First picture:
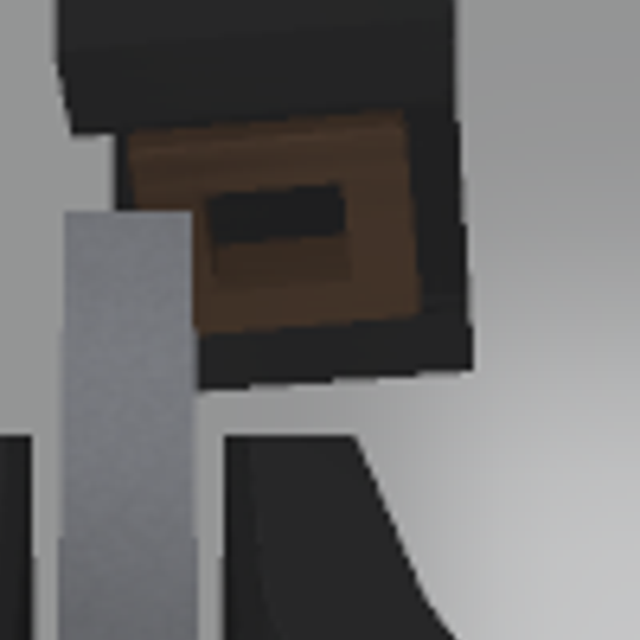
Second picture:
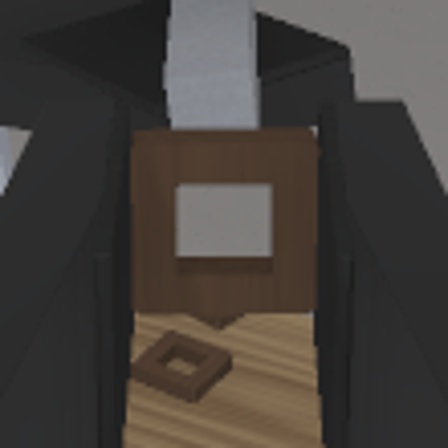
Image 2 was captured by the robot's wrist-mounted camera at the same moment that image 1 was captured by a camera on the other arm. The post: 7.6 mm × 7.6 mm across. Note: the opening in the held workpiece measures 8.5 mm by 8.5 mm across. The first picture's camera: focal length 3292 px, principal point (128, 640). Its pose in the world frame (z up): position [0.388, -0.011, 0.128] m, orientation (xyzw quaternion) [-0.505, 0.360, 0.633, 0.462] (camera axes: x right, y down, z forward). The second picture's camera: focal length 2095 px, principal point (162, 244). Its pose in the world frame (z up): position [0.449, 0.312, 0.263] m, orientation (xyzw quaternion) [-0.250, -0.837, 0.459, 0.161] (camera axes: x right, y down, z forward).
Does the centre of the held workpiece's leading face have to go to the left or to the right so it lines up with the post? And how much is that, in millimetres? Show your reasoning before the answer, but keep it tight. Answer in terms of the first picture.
Leading end at (277, 238), post at (127, 254)
Gap along the axis ≈ 1.1 mm
Pushed straight on, it lands at (278, 252)
Its miss has a component of 150.2 px to the right
Scale that way ≈ 16.51 px/mm
Offset = 150.2 / 16.51 = 9.1 mm
So: 9.1 mm left
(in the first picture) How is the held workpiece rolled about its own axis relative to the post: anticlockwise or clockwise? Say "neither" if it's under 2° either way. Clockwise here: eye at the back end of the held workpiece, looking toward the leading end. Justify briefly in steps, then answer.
Across its leading end, its midline runs from (143, 250) to (413, 226)
Matched to the post, that would run from (142, 238) to (413, 238)
So it's rolled about 7° clockwise
So: Clockwise
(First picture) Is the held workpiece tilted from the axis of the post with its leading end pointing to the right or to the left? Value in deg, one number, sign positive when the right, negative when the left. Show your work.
Leading end at (277, 238)
10 mm back along its center line: (273, 123)
If it were straight, that would be at (273, 120)
The difference has a component of 0.1 px to the left
At about 15.99 px/mm, that's 0.1 / 15.99 = 0.0 mm
Its back end leans asin(0.0 / 10) = 0° that way
So: 0
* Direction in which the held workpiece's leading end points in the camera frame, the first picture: [0.00, 0.79, -0.61]
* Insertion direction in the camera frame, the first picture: [0.00, 0.81, -0.58]
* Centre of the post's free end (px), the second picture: (212, 114)
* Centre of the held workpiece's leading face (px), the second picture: (223, 213)
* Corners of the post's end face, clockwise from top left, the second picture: (164, 79), (249, 69), (260, 149), (176, 159)
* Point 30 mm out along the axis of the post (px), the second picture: (209, 249)
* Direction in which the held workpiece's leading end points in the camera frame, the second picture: [0.00, -0.40, 0.92]
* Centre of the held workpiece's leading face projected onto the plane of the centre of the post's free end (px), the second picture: (223, 208)
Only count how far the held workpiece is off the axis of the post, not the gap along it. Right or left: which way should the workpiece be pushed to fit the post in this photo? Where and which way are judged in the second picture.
It should be pushed to the left.
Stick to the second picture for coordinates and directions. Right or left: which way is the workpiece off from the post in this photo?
It's off to the right.
